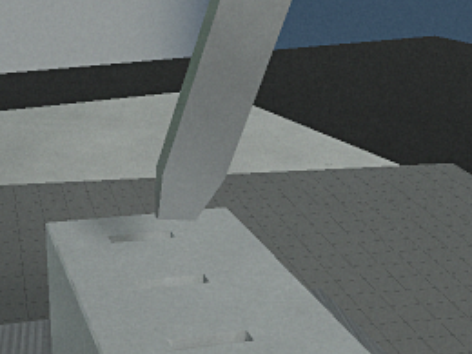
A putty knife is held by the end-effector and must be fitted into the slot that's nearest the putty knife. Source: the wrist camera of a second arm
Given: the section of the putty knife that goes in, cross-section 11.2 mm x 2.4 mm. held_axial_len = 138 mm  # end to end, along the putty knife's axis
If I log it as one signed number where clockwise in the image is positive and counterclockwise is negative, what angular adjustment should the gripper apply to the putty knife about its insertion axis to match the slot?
12°

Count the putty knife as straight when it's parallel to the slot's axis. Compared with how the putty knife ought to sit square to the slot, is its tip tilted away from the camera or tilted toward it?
Away from the camera

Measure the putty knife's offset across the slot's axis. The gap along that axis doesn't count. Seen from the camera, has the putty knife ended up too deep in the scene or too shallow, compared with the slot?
Too shallow

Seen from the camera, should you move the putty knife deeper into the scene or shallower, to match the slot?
Deeper

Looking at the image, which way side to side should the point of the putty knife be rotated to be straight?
Right
